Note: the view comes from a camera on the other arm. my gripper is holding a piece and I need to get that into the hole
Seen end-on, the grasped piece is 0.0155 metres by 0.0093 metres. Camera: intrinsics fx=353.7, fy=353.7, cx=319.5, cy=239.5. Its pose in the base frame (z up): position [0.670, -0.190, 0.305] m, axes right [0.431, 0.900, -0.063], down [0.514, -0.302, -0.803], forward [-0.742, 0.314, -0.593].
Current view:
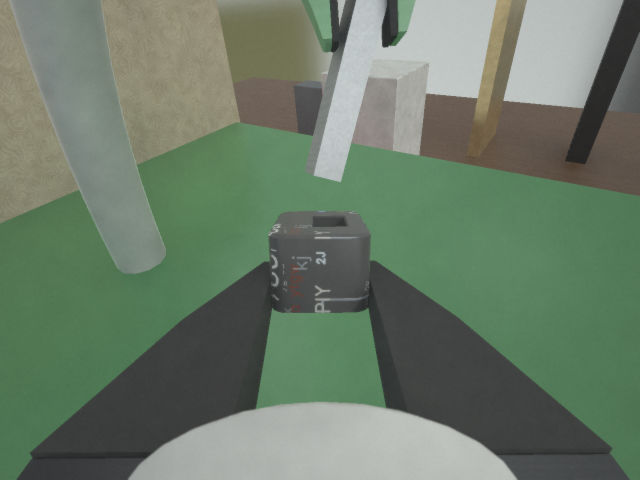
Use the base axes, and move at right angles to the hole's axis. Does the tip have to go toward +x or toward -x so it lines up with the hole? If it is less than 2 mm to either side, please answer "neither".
+x

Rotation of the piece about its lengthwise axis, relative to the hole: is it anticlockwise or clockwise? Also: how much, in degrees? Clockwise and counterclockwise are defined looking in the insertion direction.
anticlockwise, 12.8 degrees

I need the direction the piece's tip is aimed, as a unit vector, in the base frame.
[0.23, -0.44, -0.87]

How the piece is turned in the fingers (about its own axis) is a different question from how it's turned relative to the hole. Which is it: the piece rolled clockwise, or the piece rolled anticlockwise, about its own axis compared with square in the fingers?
anticlockwise

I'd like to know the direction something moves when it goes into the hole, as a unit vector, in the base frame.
[0.31, -0.21, -0.93]

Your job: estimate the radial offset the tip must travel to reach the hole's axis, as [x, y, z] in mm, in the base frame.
[5.0, 0.3, 1.6]

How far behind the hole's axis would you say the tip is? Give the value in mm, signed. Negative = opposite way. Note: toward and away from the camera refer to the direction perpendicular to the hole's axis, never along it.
5

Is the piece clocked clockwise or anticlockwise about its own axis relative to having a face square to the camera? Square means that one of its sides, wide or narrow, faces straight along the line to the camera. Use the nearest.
anticlockwise

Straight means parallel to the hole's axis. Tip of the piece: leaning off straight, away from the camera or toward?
Toward

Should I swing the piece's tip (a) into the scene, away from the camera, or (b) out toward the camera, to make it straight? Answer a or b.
a

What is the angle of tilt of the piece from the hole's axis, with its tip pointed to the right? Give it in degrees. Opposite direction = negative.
-14.5

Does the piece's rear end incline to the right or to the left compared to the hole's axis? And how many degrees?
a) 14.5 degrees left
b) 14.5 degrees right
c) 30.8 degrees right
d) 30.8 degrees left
b

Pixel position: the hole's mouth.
(329, 220)

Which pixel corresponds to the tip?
(321, 176)

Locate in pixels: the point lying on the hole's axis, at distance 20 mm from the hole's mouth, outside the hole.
(329, 160)

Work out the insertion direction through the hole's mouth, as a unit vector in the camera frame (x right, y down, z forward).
[0.01, 0.97, 0.25]

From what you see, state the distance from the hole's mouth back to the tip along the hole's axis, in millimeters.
14 mm

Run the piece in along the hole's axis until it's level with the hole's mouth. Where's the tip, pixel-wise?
(322, 218)
